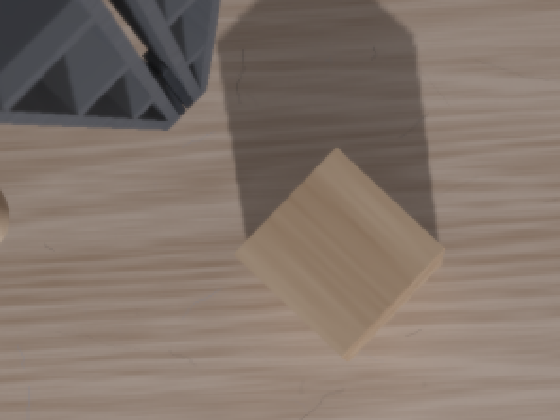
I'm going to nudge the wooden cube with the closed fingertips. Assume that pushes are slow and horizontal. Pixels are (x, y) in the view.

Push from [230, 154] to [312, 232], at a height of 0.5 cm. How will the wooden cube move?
It slides along with almost no turn.
